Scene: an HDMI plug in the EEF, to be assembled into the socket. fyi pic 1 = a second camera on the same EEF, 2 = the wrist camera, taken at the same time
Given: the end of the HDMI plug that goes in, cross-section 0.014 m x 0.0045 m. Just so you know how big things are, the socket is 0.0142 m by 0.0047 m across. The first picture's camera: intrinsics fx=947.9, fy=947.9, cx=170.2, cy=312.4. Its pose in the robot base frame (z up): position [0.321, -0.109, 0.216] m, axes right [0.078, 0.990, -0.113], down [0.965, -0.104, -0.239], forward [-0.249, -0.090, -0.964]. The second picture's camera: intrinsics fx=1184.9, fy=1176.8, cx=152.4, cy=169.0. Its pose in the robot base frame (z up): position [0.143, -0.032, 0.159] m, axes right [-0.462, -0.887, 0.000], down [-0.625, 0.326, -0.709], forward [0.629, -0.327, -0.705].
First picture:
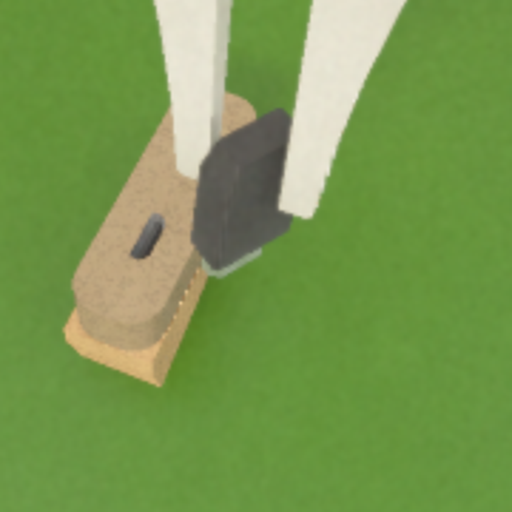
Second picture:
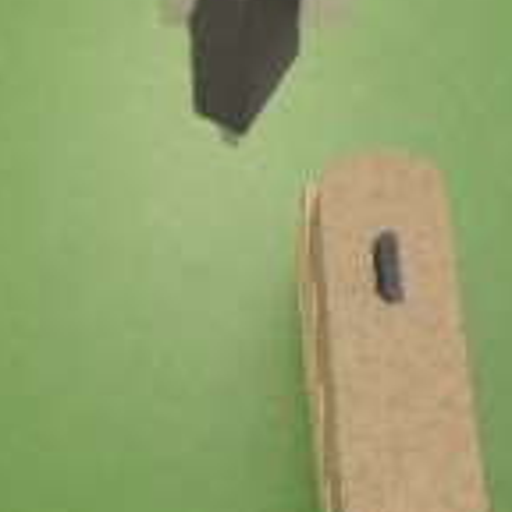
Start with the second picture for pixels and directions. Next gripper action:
Swing the HDMI plug's back end 3° to the right, pivoting on its tip. Roll it 32° anticlockwise, as seen from its back end. Shift the HDMI plug 30 mm to the right and 7 mm nearer to the camera. Then guide it straight in.
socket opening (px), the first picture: [149, 237]
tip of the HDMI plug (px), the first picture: [234, 258]
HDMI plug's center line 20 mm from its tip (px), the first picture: [246, 203]
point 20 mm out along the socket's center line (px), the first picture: [147, 187]
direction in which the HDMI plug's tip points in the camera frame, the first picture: [-0.05, 0.46, 0.89]
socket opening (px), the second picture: [386, 267]
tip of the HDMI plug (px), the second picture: [245, 112]
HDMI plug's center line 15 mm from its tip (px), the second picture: [247, 60]
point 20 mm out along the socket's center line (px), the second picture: [408, 217]
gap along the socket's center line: 29 mm
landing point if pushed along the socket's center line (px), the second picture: [234, 193]
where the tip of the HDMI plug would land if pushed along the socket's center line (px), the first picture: [227, 325]
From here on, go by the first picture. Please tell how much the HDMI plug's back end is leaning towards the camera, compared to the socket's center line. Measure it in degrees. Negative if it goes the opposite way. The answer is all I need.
1
